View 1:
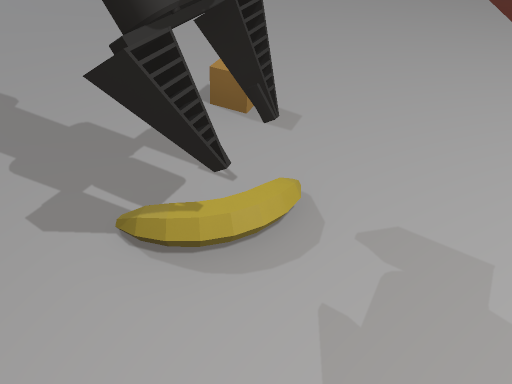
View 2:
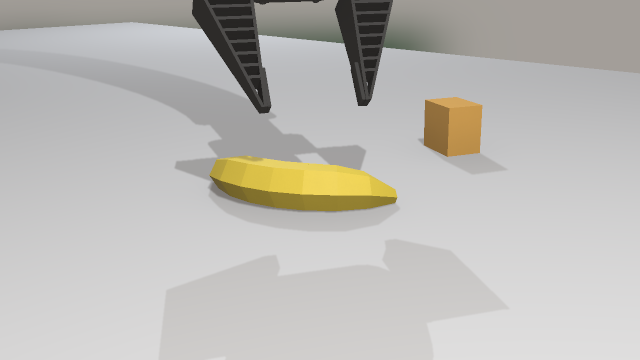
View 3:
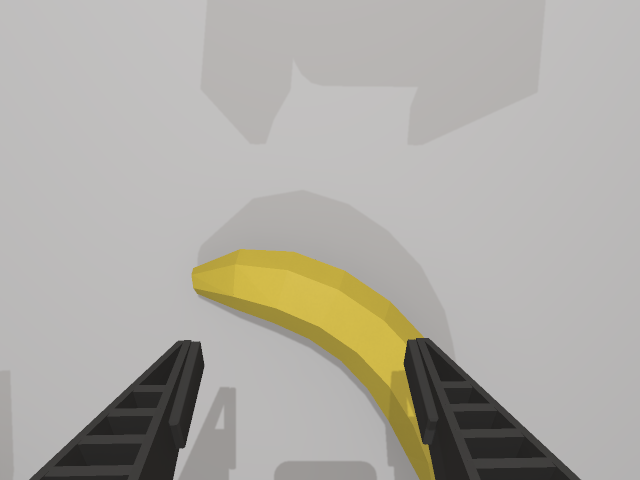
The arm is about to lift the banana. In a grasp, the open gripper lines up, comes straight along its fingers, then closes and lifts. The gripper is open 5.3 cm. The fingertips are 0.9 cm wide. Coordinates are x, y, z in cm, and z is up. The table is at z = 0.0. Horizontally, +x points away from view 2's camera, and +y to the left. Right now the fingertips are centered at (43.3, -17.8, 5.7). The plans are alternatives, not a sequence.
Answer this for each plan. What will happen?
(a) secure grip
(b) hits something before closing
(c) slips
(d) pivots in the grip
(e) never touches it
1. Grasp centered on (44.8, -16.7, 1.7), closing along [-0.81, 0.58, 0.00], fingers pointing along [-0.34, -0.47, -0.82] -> b
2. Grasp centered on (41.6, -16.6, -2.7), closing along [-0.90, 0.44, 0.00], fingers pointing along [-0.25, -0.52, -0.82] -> b
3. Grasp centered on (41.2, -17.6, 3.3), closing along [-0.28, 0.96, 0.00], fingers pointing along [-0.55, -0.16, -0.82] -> e
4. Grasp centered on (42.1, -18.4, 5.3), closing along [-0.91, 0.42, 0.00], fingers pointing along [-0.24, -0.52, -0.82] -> e
